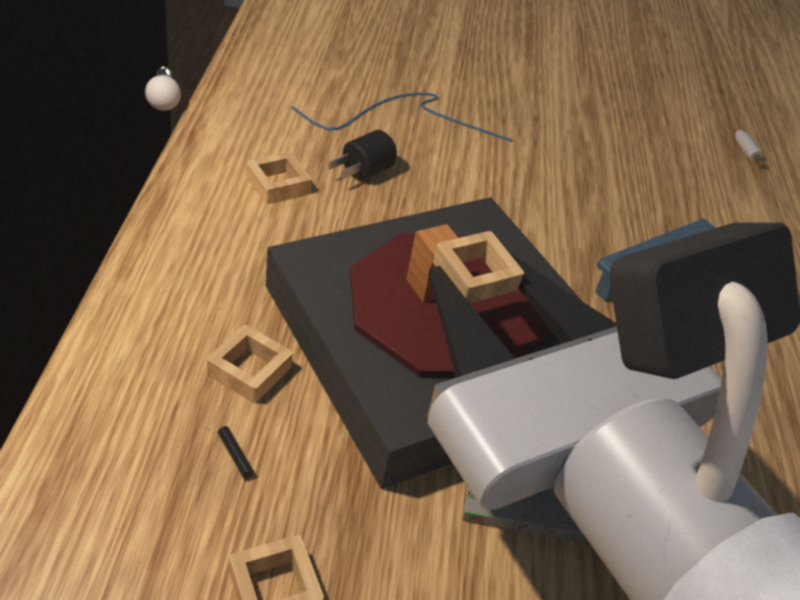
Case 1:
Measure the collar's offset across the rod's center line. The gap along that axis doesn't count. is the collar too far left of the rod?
no
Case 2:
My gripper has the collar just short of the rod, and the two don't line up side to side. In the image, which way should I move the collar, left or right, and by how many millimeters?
Left, 22.3 mm
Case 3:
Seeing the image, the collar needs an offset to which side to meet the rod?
The left
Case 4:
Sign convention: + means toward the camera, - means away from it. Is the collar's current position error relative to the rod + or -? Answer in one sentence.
The error is +.
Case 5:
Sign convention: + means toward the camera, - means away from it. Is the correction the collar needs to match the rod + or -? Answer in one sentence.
The correction is -.
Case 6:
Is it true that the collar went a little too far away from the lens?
No
